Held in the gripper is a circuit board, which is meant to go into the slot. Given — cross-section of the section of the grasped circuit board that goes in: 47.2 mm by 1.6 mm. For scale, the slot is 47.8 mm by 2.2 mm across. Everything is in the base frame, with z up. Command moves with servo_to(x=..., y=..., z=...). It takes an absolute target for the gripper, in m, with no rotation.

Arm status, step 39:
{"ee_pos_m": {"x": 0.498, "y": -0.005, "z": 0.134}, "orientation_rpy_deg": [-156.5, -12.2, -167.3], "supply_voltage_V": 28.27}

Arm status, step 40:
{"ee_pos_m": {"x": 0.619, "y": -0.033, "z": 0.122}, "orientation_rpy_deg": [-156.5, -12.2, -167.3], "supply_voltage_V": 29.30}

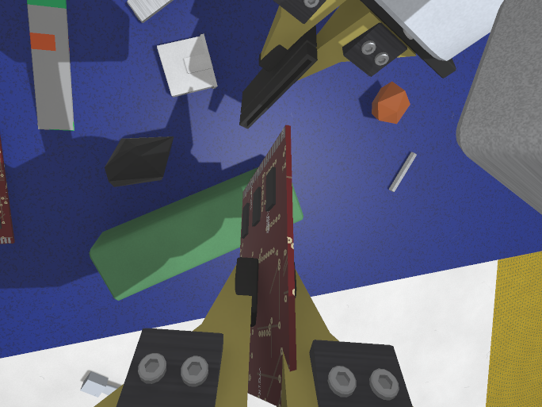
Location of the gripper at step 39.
{"x": 0.498, "y": -0.005, "z": 0.134}

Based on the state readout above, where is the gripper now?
{"x": 0.619, "y": -0.033, "z": 0.122}
